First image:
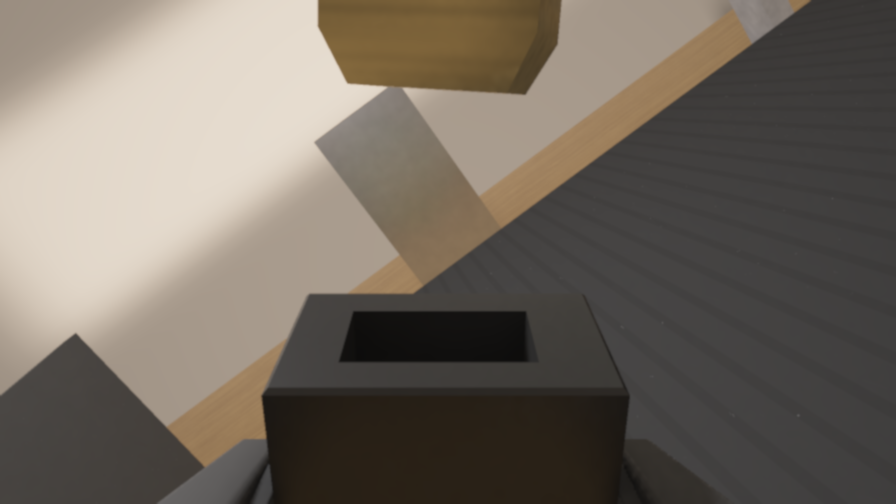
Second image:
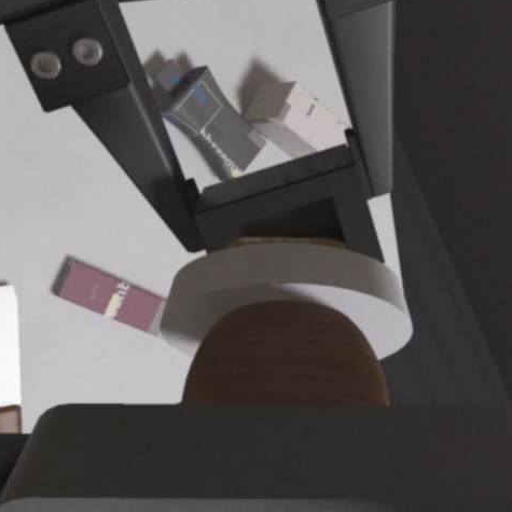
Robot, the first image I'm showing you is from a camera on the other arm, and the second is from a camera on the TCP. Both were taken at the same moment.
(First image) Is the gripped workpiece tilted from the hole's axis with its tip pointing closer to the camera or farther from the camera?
Closer
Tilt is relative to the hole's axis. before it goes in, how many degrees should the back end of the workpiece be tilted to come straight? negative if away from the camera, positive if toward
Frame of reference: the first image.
+8°
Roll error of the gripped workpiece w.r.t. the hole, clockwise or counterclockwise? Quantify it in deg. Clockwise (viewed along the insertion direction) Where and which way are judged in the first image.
18 deg clockwise
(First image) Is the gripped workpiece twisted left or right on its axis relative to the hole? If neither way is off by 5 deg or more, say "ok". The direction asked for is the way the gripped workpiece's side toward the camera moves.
Left
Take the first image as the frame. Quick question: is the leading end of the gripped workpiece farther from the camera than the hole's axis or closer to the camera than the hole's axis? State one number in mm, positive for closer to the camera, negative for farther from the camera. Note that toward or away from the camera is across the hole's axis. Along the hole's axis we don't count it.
+4.2
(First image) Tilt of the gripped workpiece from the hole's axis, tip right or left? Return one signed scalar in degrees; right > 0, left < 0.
-3
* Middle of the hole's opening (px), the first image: x=439, y=334
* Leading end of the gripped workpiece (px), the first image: x=438, y=89
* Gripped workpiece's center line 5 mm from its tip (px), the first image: x=442, y=28
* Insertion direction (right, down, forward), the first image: [0.00, 0.93, 0.37]
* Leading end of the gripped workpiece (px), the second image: x=287, y=258
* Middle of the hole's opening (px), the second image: x=292, y=237
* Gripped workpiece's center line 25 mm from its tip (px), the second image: x=286, y=344
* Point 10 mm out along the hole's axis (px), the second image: x=293, y=252
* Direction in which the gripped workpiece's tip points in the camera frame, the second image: [-0.01, -0.43, 0.90]
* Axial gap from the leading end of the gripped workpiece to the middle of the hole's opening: 25.8 mm
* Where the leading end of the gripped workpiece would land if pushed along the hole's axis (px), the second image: x=286, y=218
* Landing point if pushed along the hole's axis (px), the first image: x=439, y=355
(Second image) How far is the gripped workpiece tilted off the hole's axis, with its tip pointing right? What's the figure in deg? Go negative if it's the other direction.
+1
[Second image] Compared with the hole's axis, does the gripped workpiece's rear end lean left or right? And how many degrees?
1 deg left
